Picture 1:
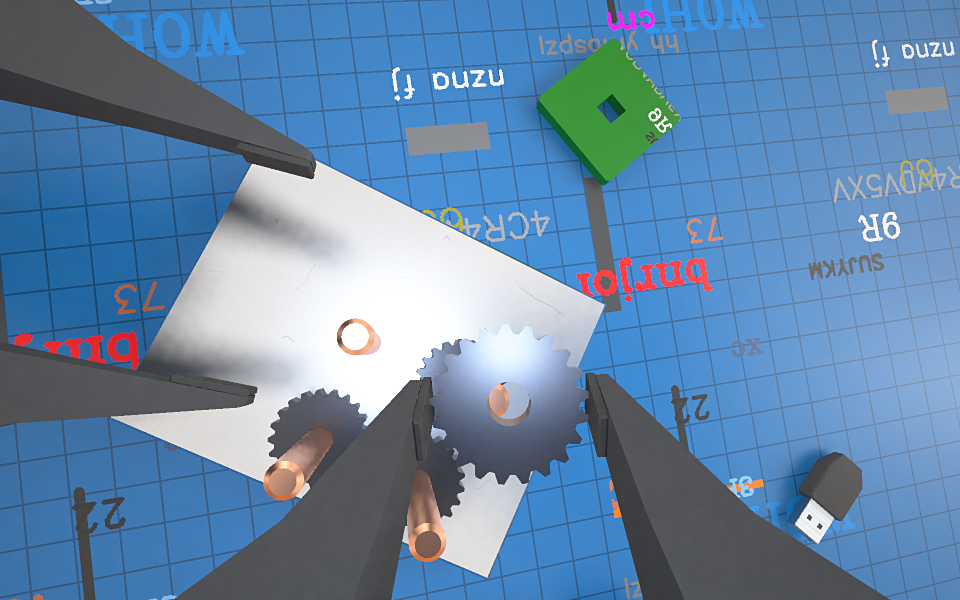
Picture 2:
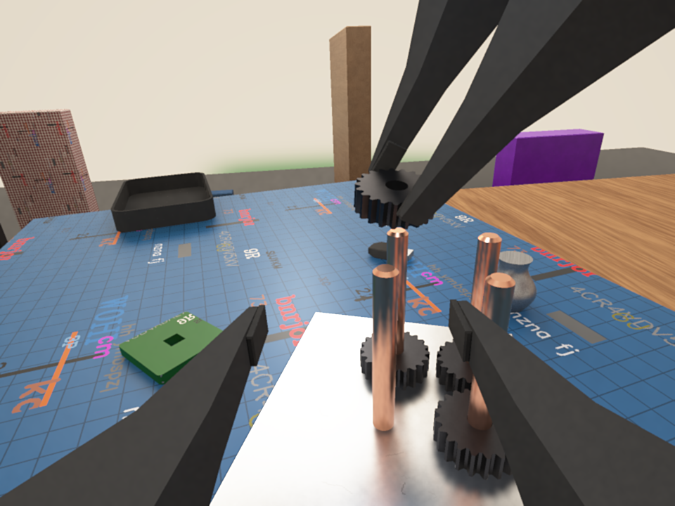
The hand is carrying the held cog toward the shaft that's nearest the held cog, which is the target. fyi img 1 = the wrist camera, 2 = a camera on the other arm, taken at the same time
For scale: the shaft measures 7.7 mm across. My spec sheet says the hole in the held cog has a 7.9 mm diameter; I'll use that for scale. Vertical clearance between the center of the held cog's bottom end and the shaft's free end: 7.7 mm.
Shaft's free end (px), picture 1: [492, 400]
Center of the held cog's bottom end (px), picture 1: [509, 398]
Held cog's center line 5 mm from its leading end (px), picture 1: [509, 401]
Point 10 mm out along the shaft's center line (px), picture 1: [502, 405]
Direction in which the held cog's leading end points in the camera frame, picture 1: [0.05, 0.07, 1.00]
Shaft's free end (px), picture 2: [397, 230]
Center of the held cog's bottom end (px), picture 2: [393, 208]
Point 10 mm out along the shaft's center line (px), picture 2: [398, 203]
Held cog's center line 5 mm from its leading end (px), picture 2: [395, 195]
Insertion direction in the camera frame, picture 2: [0.03, 0.91, 0.41]
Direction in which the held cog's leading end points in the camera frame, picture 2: [-0.02, 0.82, 0.58]
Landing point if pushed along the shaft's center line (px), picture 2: [393, 228]
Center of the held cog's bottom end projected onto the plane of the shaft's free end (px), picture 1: [501, 395]
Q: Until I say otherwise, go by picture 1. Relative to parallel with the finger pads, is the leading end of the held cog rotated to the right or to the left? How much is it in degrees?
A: 0 degrees
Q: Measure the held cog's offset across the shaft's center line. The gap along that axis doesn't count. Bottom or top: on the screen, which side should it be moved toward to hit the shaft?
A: bottom
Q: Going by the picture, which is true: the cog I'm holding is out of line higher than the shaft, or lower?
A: higher
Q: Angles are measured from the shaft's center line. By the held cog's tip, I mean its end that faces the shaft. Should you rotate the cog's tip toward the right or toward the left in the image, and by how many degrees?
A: Toward the left, 12°
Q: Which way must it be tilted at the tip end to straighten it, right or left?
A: left
